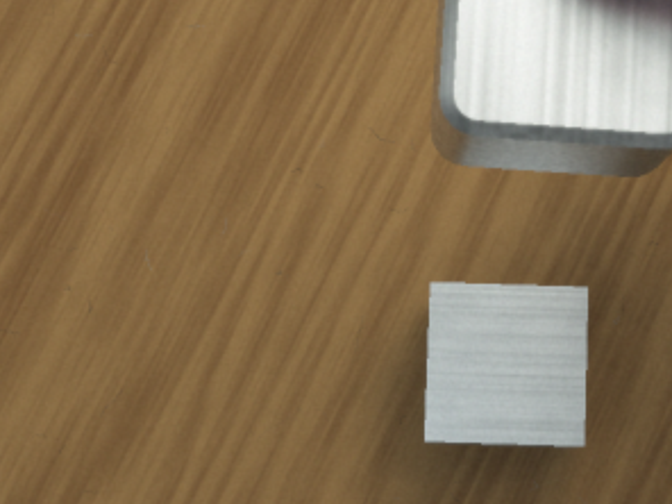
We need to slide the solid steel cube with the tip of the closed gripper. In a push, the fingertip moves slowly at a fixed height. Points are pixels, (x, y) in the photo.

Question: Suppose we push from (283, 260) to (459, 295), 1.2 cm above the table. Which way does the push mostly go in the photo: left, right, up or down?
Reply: right

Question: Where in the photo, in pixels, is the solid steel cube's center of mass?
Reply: (505, 368)

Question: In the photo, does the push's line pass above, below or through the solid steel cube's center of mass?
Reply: Above it

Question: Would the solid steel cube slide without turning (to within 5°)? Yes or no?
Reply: No
